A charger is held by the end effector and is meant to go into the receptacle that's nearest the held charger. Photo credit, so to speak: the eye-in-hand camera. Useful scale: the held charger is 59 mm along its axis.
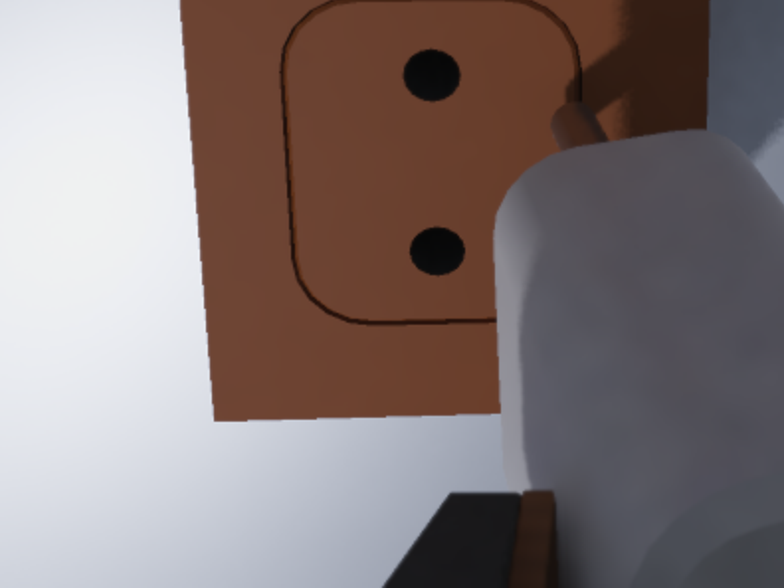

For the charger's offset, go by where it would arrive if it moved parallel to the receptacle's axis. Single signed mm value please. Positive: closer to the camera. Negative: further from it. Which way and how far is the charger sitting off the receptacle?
-2.5

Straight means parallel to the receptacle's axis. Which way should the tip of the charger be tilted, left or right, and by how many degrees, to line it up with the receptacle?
Right, 14 degrees

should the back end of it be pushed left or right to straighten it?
left

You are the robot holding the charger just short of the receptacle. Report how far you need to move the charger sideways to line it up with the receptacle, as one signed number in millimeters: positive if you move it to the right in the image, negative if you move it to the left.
-13.8 mm

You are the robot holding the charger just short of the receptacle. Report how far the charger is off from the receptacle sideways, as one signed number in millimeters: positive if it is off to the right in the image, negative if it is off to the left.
+13.8 mm
